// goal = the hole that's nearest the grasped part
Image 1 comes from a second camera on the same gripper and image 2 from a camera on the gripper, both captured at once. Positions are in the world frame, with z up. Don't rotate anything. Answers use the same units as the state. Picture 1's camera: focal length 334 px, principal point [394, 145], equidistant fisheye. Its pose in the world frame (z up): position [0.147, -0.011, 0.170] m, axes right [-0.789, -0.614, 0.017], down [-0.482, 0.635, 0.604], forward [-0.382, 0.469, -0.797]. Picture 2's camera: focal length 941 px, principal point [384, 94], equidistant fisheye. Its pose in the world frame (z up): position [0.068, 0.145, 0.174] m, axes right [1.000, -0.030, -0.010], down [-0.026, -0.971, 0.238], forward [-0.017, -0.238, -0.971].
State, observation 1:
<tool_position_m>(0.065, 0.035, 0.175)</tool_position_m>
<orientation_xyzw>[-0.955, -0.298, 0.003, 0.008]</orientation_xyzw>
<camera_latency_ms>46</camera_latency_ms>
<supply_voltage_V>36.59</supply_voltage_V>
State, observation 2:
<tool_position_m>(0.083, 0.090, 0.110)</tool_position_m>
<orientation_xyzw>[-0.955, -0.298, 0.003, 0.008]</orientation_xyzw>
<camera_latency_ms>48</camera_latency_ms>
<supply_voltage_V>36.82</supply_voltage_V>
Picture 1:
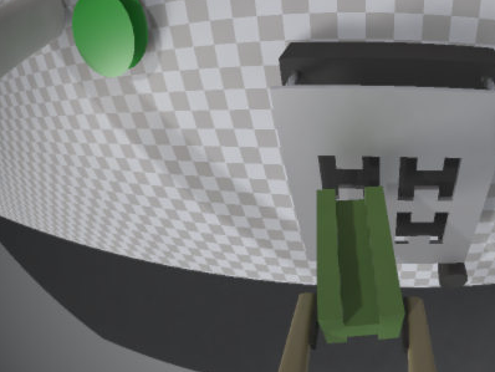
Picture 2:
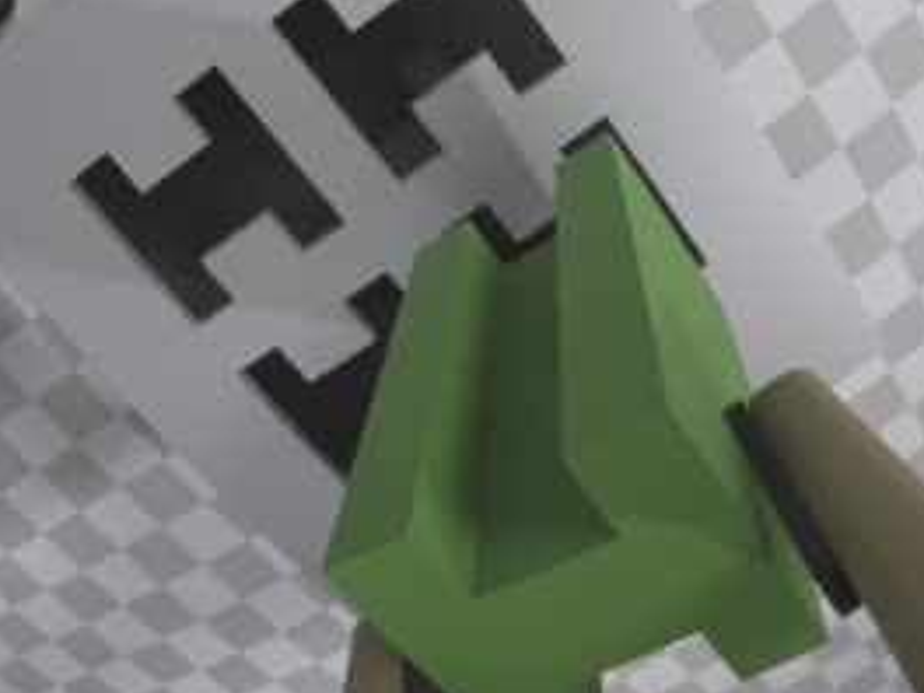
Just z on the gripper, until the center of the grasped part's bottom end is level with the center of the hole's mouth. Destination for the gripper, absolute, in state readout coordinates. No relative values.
(0.083, 0.090, 0.094)
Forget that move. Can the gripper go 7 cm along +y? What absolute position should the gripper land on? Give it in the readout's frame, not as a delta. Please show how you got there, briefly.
Now at (0.083, 0.090, 0.110)
Move by (0.000, 0.070, 0.000)
x: 0.083 + 0.000 = 0.083
y: 0.090 + 0.070 = 0.160
z: 0.110 + 0.000 = 0.110
=> (0.083, 0.160, 0.110)
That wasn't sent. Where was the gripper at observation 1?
(0.065, 0.035, 0.175)
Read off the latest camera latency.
48 ms
